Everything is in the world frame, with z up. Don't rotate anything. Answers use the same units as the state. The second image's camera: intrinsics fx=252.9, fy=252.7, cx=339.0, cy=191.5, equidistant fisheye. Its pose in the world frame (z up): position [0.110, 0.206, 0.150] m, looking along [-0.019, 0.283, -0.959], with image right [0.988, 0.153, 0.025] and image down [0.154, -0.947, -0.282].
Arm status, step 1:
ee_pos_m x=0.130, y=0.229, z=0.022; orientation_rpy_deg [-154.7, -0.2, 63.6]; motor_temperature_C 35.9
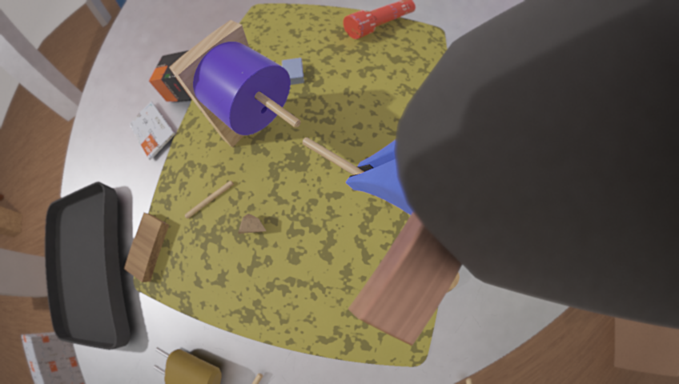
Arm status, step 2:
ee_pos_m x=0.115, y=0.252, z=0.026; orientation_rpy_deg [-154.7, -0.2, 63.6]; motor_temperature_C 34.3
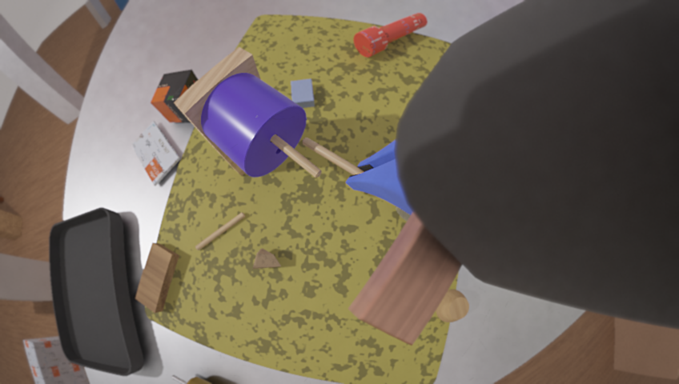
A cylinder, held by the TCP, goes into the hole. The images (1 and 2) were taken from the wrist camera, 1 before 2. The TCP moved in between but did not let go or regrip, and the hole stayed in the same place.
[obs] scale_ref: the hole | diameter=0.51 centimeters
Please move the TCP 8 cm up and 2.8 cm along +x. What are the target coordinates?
x=0.143, y=0.252, z=0.106
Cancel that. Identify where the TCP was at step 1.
x=0.130, y=0.229, z=0.022
